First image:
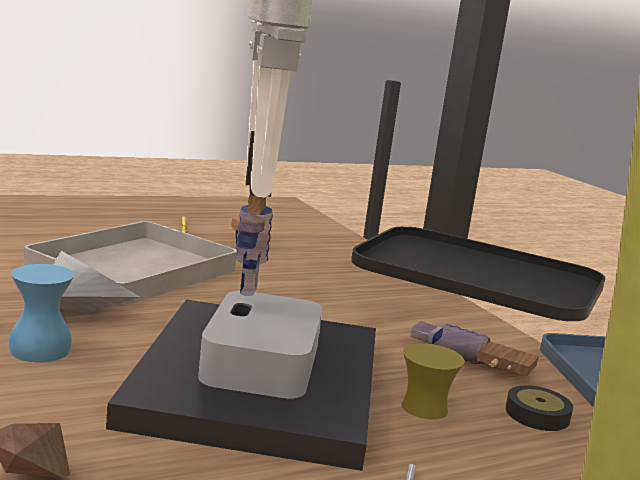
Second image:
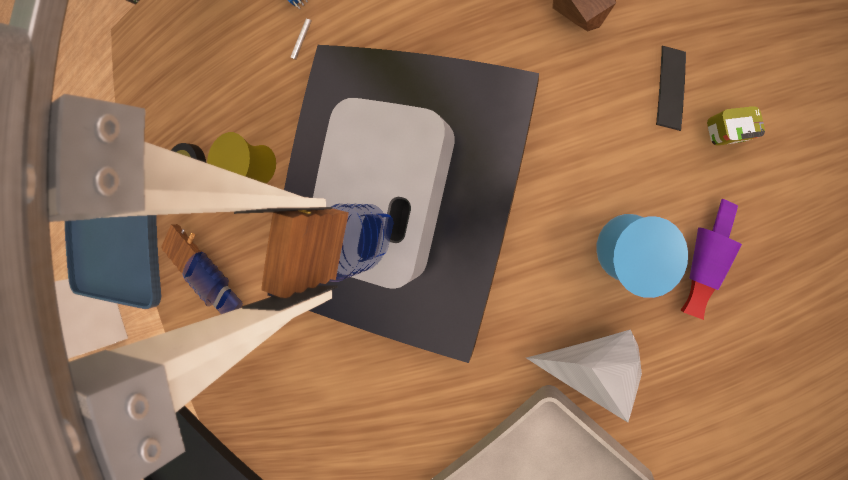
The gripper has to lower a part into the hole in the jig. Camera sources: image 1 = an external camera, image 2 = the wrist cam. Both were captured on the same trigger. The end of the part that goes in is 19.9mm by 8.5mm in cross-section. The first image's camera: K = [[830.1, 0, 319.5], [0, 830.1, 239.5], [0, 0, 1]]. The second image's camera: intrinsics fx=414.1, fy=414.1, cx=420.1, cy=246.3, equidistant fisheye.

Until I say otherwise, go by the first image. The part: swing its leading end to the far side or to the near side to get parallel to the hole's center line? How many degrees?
0°
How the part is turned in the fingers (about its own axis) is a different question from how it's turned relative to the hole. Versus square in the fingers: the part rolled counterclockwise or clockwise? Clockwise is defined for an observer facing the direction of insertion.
Clockwise
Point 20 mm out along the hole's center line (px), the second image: [382, 221]
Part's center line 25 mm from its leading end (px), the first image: [252, 252]
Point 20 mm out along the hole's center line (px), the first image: [244, 279]
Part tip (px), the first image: [248, 290]
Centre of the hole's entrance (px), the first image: [241, 309]
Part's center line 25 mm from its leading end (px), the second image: [362, 238]
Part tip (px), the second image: [382, 234]
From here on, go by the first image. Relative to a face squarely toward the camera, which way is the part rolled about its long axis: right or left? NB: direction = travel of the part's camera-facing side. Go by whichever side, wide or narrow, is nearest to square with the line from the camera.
Left
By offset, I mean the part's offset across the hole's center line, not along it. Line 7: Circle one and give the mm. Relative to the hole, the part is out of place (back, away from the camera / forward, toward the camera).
Back, away from the camera, 6.8 mm
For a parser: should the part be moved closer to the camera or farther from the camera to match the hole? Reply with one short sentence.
It should be moved closer to the camera.
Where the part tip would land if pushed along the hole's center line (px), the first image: [246, 306]
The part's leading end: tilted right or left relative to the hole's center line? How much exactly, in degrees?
0°
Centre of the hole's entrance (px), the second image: [396, 220]
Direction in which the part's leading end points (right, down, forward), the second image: [0.25, -0.09, 0.96]
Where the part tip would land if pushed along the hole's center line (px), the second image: [389, 233]
